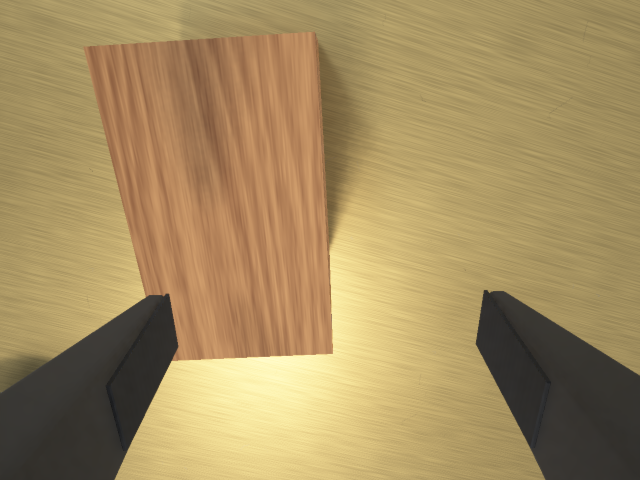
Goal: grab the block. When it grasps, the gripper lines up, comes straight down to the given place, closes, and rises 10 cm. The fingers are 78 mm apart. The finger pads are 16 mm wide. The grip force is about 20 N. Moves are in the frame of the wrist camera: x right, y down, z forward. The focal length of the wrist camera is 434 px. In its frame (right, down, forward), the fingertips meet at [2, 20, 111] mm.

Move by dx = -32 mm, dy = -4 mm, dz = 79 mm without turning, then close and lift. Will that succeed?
Yes.
